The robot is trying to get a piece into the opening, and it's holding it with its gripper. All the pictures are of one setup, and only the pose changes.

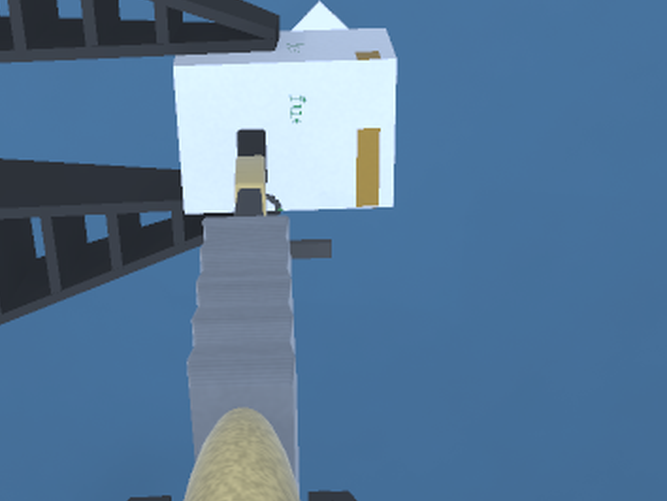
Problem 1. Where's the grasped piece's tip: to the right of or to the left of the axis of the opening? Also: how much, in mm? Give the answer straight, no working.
0.0 mm
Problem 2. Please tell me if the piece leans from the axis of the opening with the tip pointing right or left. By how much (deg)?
0 deg
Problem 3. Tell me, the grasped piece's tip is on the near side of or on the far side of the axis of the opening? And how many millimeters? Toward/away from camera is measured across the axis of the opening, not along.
0.0 mm
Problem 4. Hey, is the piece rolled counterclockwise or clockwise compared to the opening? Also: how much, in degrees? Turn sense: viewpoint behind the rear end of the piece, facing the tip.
0 deg
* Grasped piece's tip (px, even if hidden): [251, 178]
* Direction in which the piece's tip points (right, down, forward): [-0.01, -0.49, 0.87]

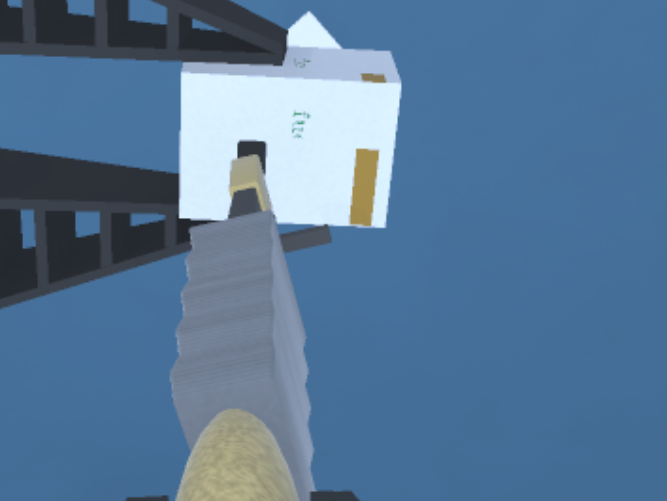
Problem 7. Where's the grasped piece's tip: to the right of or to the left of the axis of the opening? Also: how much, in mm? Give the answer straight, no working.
0.1 mm right
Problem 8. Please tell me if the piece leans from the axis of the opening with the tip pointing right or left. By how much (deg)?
0 deg
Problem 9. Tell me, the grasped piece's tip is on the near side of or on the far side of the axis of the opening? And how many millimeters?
2.1 mm to the near side
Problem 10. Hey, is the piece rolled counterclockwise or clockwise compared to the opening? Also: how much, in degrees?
17 deg counterclockwise
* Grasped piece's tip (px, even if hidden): [251, 178]
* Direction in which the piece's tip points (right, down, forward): [-0.01, -0.49, 0.87]

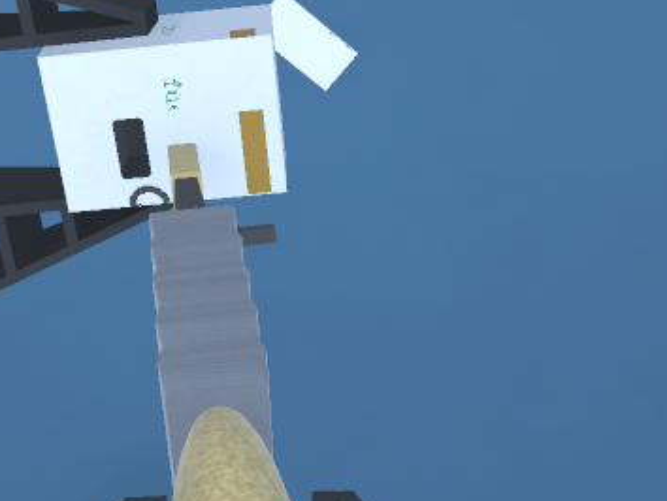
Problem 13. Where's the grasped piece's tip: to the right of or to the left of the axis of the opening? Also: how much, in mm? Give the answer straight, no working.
7.4 mm right
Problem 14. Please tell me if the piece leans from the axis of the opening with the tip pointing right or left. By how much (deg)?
7 deg left
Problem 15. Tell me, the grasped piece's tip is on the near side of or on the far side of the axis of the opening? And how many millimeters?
0.1 mm to the far side
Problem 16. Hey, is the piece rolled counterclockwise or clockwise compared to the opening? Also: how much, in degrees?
3 deg clockwise
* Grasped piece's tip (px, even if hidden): [183, 166]
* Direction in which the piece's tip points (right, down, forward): [-0.12, -0.51, 0.85]

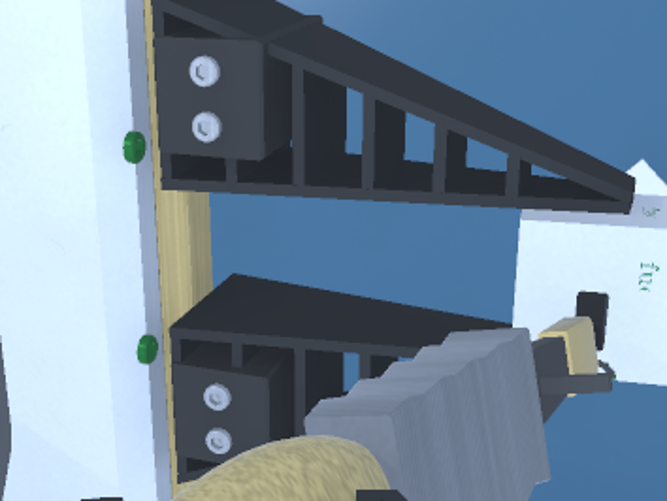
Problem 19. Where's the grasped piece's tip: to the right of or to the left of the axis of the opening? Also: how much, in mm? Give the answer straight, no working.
0.7 mm left
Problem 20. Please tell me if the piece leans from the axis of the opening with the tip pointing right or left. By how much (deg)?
17 deg right
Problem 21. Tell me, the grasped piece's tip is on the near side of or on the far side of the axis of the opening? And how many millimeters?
1.5 mm to the far side
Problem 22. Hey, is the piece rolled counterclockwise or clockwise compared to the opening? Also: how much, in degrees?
15 deg counterclockwise
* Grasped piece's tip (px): [584, 344]
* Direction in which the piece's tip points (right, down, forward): [0.54, -0.19, 0.82]

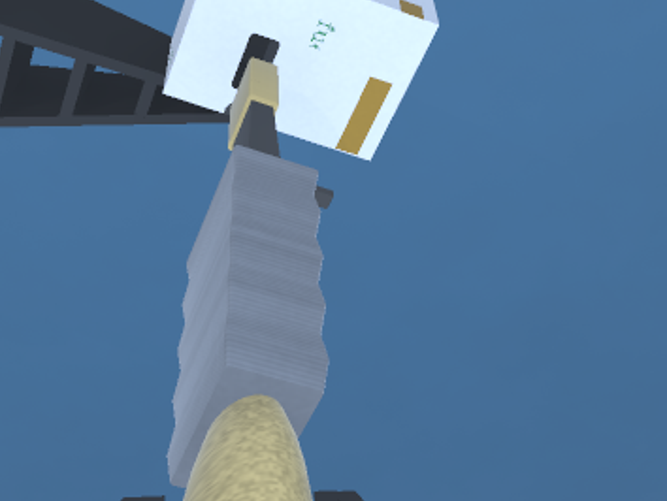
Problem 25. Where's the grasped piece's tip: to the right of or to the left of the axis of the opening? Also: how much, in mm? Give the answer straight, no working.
0.1 mm left
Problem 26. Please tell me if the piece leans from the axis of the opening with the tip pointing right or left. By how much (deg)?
0 deg
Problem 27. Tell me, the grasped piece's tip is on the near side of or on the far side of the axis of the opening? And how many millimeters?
0.1 mm to the near side
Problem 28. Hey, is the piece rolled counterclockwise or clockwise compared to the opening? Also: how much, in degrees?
0 deg
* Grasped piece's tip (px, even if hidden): [254, 81]
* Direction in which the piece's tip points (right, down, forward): [0.00, -0.64, 0.77]

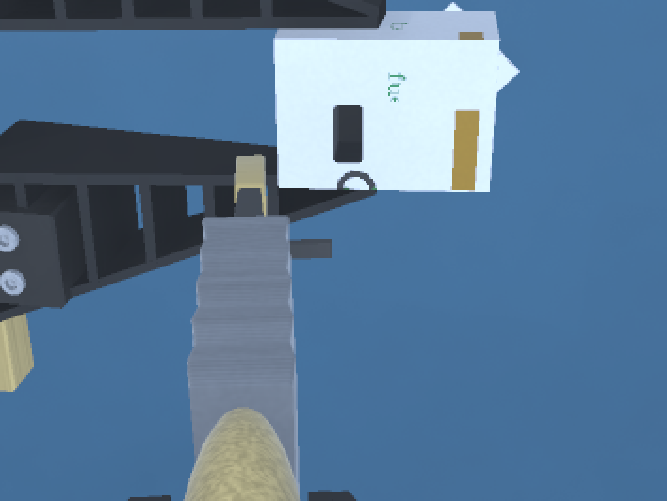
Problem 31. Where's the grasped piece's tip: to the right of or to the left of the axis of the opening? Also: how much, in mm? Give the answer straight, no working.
11.5 mm left
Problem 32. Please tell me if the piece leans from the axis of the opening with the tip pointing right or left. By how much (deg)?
8 deg left
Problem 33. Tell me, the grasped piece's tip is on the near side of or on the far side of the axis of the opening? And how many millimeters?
6.2 mm to the far side
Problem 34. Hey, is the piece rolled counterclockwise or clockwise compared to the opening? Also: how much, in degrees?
0 deg
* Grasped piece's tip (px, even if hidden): [251, 178]
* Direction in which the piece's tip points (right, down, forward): [-0.01, -0.49, 0.87]

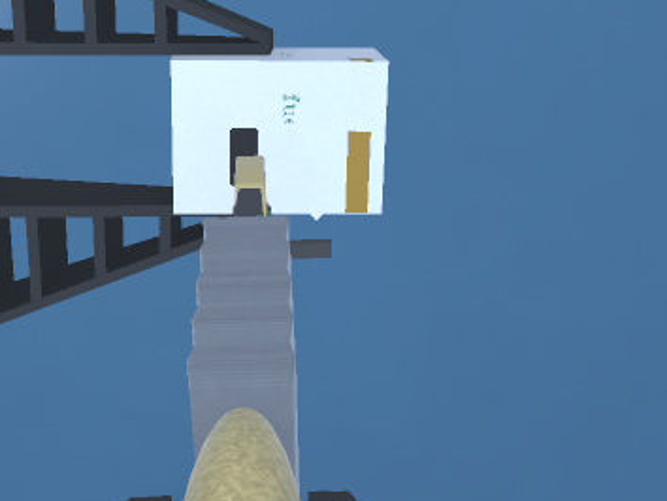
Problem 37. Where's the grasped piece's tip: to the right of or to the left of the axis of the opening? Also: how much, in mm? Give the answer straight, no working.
0.9 mm right
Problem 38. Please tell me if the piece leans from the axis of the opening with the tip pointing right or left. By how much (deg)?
2 deg right
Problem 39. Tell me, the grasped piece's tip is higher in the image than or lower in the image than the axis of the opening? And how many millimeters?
1.0 mm lower
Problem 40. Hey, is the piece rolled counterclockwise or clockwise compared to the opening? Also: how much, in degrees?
3 deg counterclockwise
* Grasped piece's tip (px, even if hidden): [251, 178]
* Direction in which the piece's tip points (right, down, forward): [-0.01, -0.49, 0.87]
